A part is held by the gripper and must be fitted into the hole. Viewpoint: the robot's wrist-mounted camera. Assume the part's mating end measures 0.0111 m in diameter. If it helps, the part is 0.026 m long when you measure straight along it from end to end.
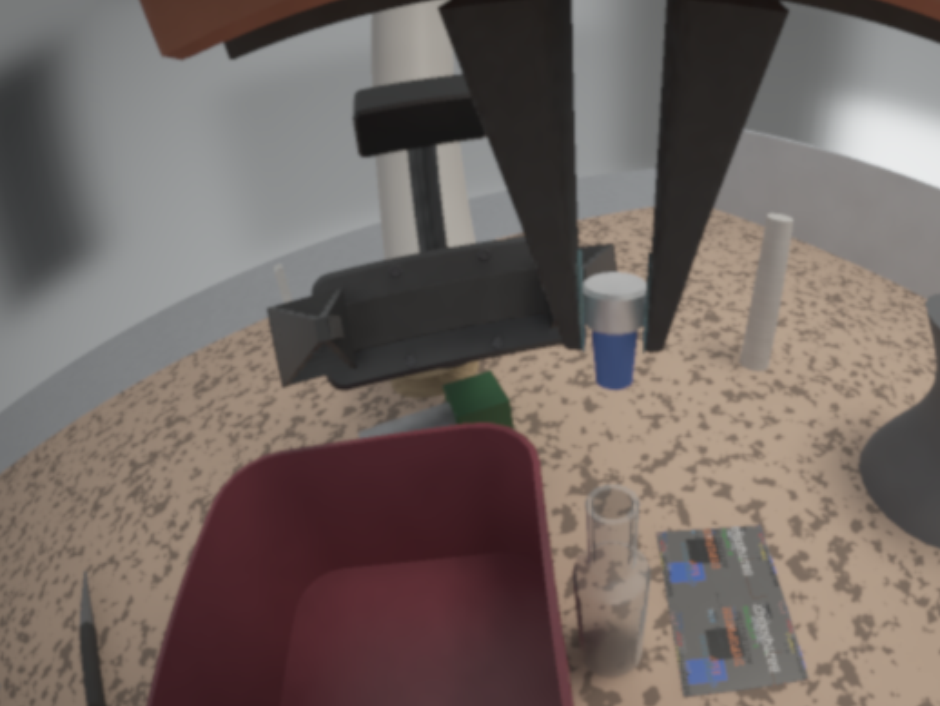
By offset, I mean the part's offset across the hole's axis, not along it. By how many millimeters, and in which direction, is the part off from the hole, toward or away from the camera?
12.7 mm away from the camera
